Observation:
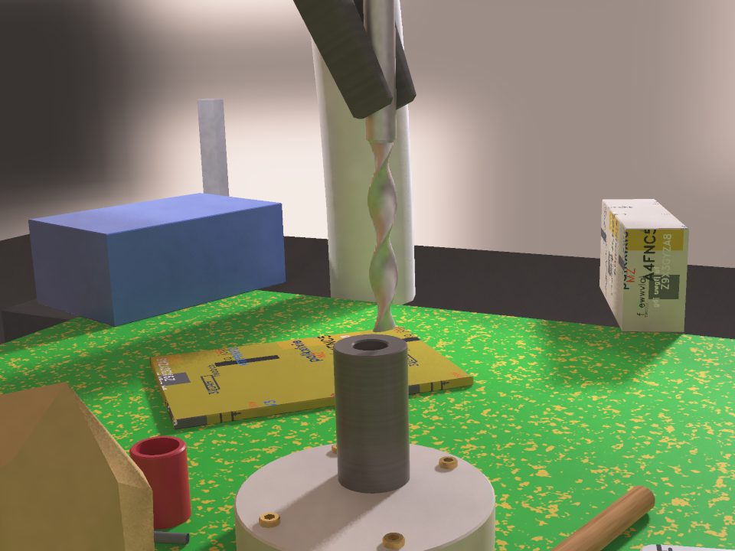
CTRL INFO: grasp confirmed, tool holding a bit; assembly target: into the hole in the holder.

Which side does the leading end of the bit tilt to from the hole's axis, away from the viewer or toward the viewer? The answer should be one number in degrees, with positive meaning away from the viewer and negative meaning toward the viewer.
1
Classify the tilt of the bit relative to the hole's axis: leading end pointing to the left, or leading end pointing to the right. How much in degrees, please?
0°
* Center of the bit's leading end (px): (384, 329)
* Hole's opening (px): (370, 344)
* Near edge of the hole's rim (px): (370, 350)
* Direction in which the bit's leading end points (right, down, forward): [0.02, 0.97, 0.24]
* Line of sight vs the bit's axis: 73°
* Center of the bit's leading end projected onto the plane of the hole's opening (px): (384, 344)
